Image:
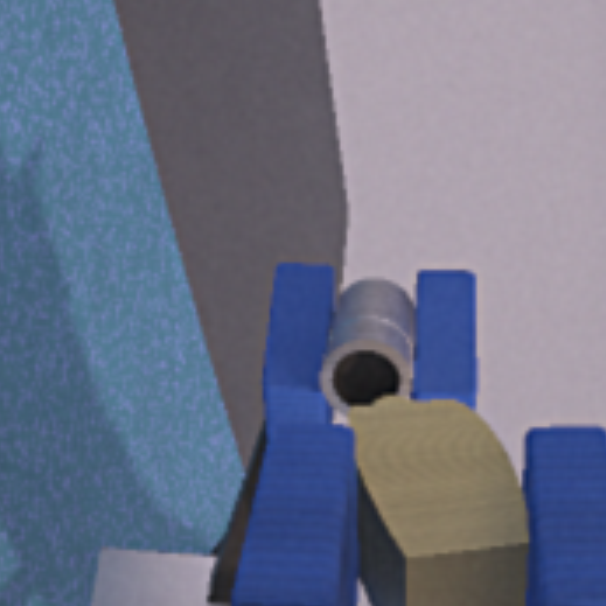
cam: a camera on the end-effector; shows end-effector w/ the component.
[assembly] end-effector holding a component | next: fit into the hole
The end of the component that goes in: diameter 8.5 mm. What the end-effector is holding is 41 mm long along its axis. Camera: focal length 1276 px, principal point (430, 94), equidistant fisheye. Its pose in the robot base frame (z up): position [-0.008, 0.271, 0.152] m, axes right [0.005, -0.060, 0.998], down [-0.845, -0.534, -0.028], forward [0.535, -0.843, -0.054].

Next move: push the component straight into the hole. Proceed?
No. Swing the component's back end 13° left and 2° farther from the camera, pivoting on its tip. Shift the component 4.0 mm left. Then push it straight in.
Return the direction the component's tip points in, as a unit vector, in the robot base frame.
[0.69, -0.67, -0.26]
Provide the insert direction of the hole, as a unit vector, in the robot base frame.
[0.72, -0.70, -0.04]
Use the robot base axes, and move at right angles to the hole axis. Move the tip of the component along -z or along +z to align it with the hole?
-z
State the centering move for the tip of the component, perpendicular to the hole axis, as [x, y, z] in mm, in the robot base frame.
[0.1, 0.3, -4.0]
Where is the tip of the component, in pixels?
(391, 423)
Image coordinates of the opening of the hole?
(366, 380)
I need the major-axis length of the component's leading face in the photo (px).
61
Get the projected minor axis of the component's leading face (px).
53
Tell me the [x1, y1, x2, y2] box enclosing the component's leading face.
[361, 395, 421, 450]
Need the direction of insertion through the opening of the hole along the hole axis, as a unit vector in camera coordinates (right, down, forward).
[0.01, -0.23, 0.97]
